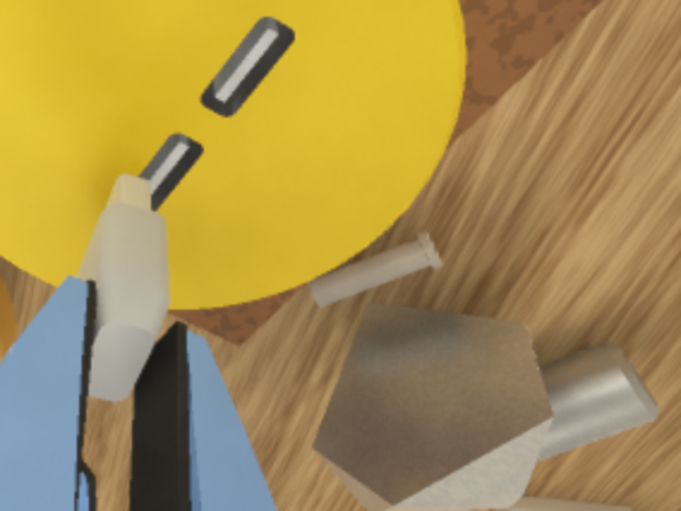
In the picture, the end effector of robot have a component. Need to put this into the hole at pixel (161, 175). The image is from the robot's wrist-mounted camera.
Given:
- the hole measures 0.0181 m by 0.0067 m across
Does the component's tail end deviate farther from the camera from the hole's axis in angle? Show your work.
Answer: Tip at (120, 215)
30 mm back along its center line: (116, 335)
If it were straight, that would be at (112, 340)
The difference has a component of 4.8 px closer to the camera
At about 4.68 px/mm, that's 4.8 / 4.68 = 1.0 mm
Its tail end leans asin(1.0 / 30) = 2° that way, so its tip points farther from the camera
So: No
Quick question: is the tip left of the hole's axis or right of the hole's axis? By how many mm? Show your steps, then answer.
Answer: Tip at (120, 215), hole at (161, 175)
Gap along the axis ≈ 2.3 mm
Pushed straight in, it lands at (121, 207)
Its miss has a component of 39.7 px left
Scale that way ≈ 5.68 px/mm
Offset = 39.7 / 5.68 = 7.0 mm
So: 7.0 mm left
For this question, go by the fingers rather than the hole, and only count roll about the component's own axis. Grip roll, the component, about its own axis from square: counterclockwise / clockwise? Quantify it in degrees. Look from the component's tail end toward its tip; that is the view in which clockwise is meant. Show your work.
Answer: Across its tip, its midline runs from (104, 210) to (137, 219)
Square in the fingers, that would run from (105, 207) to (135, 222)
So it's rolled about 13° counterclockwise
So: 13° counterclockwise
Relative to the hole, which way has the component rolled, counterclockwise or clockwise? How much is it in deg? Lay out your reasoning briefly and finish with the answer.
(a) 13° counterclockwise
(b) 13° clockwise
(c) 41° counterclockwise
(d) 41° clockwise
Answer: Across its tip, its midline runs from (104, 210) to (137, 219)
Matched to the hole, that would run from (105, 207) to (135, 222)
So it's rolled about 13° counterclockwise
So: a
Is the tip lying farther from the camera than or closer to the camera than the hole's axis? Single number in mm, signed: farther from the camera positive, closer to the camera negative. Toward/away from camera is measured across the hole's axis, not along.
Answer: 7.1
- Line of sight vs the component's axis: 36°
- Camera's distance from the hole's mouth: 14.3 cm
